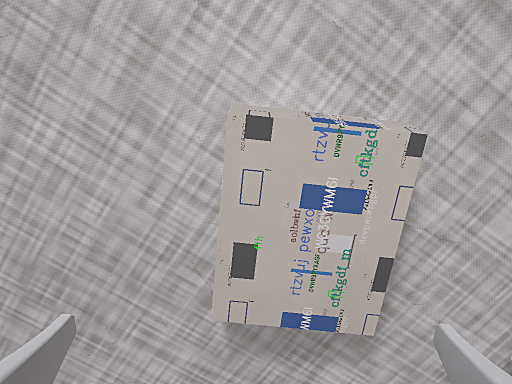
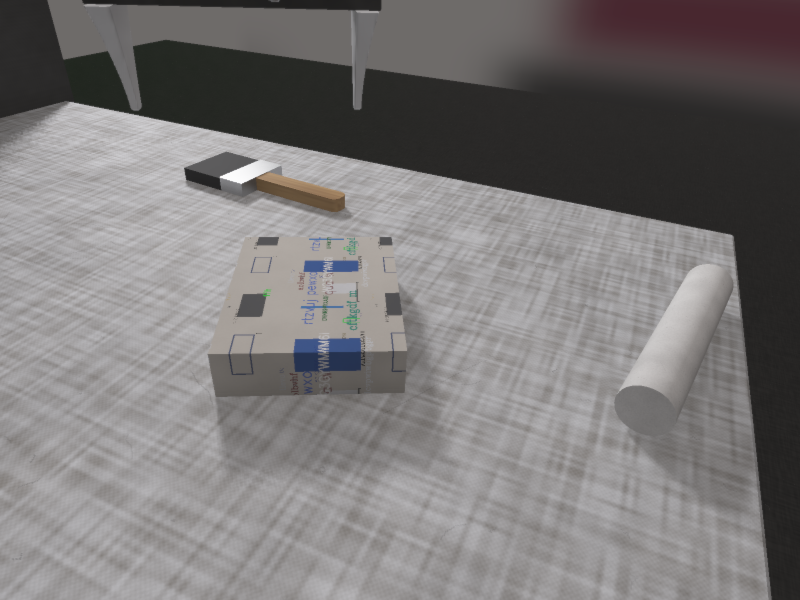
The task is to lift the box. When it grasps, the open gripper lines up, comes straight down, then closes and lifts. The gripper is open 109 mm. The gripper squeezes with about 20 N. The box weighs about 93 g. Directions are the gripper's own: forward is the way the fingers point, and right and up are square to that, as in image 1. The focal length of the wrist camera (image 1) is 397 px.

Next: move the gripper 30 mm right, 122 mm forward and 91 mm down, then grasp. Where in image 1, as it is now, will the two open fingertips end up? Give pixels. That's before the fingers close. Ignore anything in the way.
(219, 312) and (381, 317)

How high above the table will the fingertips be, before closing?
7 mm

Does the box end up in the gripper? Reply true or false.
false

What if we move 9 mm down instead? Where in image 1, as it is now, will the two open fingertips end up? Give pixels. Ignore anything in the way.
(79, 346) and (429, 355)

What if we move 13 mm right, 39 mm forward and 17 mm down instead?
(154, 294) and (419, 300)

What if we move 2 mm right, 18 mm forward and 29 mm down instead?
(112, 354) and (406, 362)

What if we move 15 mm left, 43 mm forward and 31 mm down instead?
(94, 313) and (346, 319)

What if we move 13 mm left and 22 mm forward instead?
(66, 280) and (372, 288)

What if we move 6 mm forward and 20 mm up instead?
(75, 256) and (438, 265)

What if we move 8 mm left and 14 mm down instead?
(56, 358) and (400, 367)
